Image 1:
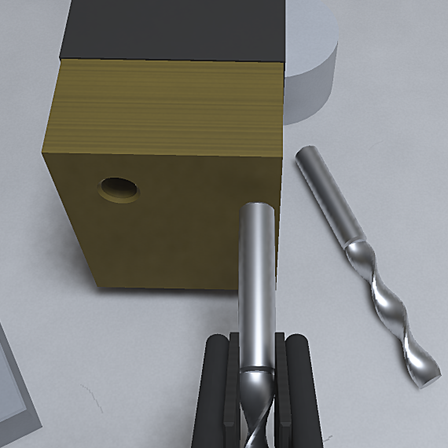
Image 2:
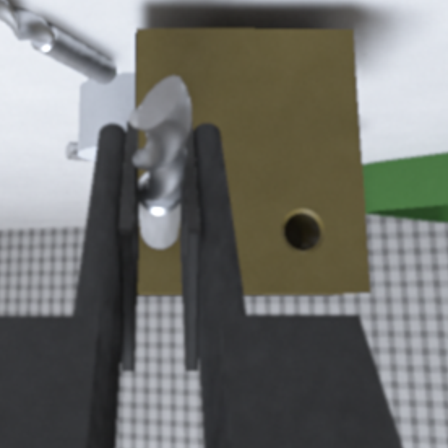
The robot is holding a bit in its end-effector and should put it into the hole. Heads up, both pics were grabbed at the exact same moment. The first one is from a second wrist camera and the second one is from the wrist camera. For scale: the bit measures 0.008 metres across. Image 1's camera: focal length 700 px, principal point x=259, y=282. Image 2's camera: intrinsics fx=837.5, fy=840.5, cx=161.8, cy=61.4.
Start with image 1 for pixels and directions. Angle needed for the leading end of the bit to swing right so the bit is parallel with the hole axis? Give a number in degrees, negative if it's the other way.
2
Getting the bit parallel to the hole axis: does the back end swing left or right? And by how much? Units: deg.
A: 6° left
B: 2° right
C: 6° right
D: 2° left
D
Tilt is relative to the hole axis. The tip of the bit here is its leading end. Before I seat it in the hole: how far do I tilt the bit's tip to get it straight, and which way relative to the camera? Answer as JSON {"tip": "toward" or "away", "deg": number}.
{"tip": "away", "deg": 5}
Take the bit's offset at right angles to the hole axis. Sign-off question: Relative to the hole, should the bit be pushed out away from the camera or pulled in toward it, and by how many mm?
Out away from the camera, 4 mm
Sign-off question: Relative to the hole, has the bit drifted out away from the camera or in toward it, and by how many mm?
In toward the camera, 4 mm
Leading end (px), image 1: x=256, y=208
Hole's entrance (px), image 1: x=118, y=190
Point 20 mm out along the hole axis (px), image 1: x=107, y=265
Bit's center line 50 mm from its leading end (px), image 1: x=257, y=429
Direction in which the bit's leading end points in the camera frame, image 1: [0.00, -0.92, 0.39]
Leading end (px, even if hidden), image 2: x=160, y=230
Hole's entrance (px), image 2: x=302, y=231
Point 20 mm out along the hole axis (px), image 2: x=321, y=223
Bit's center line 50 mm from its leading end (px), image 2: x=159, y=174
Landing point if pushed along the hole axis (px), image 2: x=159, y=231
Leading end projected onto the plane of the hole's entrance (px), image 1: x=257, y=193
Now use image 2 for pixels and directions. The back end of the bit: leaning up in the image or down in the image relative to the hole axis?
Up
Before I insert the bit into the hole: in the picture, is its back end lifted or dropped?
Lifted
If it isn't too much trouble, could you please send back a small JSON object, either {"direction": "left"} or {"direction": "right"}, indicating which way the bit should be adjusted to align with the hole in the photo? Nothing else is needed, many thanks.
{"direction": "right"}
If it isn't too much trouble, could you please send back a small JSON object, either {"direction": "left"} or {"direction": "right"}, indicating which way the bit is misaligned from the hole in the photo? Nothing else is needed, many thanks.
{"direction": "left"}
